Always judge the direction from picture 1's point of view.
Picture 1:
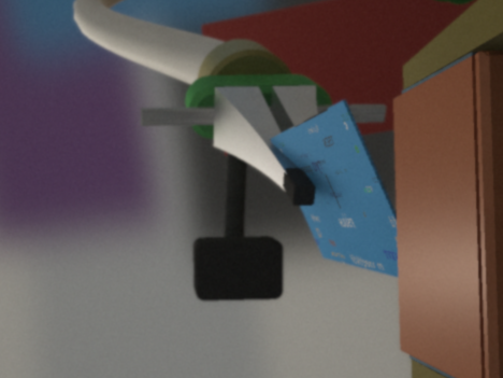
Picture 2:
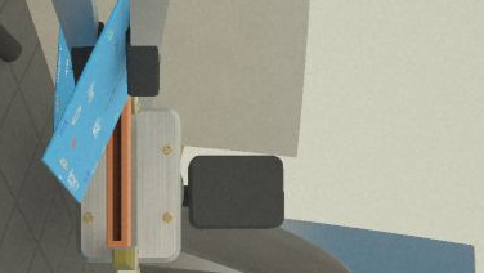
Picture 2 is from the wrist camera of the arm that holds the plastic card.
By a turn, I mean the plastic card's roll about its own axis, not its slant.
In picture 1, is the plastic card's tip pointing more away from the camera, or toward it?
Toward
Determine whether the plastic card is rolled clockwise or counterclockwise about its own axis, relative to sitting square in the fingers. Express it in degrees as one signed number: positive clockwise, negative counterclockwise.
-24
